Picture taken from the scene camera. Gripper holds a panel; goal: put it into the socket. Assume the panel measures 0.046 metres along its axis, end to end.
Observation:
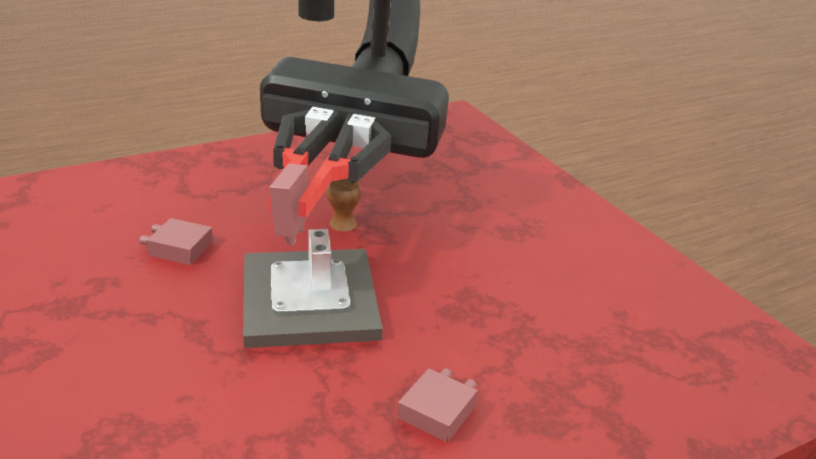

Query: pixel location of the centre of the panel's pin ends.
(295, 236)
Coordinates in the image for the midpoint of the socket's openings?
(319, 240)
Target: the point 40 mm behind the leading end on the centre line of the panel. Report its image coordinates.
(289, 183)
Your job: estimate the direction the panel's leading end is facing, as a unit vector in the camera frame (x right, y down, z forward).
[0.02, 0.86, 0.51]
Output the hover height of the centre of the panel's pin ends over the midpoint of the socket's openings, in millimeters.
6.6 mm
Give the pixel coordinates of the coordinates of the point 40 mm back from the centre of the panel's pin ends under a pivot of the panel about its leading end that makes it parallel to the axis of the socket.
(294, 184)
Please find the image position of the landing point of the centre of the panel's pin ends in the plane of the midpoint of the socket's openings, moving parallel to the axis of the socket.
(295, 244)
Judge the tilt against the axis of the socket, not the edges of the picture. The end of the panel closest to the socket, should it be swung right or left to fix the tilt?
It should be swung left.
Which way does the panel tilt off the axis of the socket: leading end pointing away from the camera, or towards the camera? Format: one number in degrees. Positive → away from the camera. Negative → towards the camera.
-1.9
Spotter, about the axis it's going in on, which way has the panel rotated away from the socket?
Clockwise
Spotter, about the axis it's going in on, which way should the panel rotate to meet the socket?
Counterclockwise
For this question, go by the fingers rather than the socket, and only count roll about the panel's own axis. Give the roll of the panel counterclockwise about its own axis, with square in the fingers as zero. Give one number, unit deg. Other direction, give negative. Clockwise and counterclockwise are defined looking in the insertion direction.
-0.1
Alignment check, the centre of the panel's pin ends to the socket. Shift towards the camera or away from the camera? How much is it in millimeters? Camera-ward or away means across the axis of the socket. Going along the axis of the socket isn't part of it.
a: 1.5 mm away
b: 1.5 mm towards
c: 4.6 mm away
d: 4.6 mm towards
c
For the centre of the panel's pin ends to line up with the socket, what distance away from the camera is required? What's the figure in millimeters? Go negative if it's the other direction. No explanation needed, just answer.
4.6
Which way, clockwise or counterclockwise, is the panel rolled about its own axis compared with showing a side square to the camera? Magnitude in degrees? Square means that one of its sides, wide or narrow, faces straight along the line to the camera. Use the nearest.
Clockwise, 23.0°
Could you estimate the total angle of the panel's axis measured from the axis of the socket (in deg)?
4.9°
